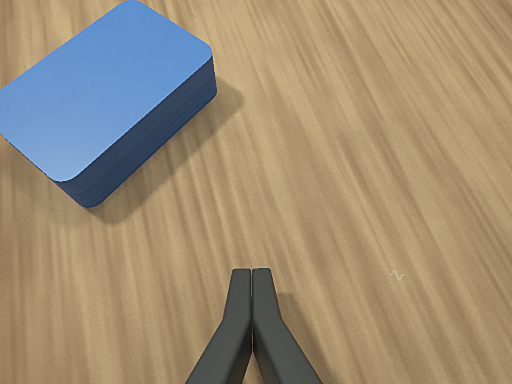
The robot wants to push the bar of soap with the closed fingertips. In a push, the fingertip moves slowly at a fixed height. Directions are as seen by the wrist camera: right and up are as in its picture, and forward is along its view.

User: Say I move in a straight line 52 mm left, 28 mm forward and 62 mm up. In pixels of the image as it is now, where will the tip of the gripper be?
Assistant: (130, 123)

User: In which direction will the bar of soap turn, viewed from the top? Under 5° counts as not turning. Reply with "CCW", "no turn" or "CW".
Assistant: no turn

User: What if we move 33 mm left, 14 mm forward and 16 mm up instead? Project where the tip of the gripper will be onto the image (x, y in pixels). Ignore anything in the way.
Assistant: (166, 236)

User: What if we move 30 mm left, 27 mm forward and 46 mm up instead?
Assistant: (180, 161)
